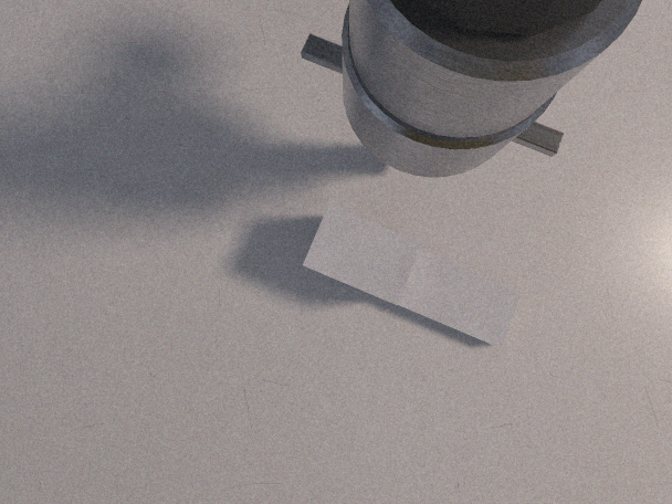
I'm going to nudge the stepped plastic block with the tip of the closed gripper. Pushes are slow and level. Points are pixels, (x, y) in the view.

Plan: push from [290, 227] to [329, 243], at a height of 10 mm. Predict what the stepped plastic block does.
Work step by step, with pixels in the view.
In the view, it goes mostly right.
The center of mass is at [388, 267].
The push's line passes through the center of mass.
Pushing right, through the center of mass, slides it with almost no turn.
Answer: It slides along with almost no turn.
